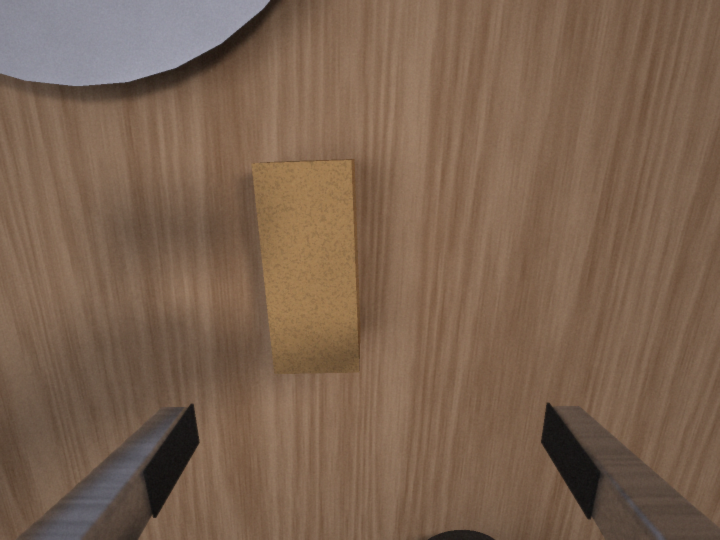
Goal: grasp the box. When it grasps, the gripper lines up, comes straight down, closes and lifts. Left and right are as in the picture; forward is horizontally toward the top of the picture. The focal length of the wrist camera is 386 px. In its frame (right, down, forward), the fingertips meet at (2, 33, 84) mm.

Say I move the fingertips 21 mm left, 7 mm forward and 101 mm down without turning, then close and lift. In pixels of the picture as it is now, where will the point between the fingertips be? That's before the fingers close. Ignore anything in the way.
(321, 263)

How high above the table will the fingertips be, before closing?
12 mm

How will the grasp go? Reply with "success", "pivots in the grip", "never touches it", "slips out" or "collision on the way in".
success
